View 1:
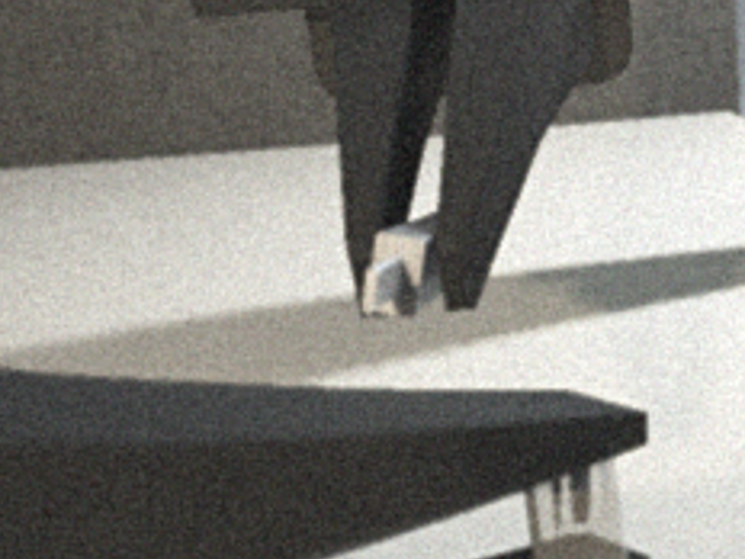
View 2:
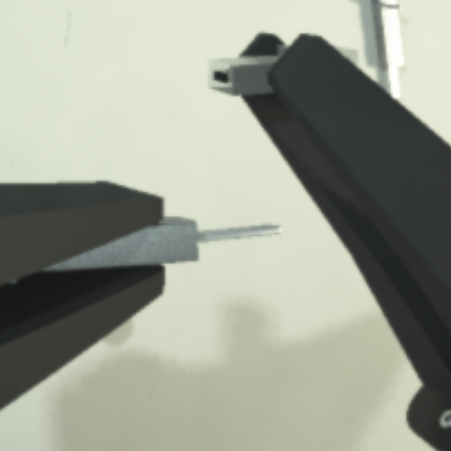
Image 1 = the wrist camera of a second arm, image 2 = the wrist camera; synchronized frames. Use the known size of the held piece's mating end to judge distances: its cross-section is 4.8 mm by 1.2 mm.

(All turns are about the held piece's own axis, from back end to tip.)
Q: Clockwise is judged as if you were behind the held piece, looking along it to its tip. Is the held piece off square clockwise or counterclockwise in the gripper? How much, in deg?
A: 14° counterclockwise
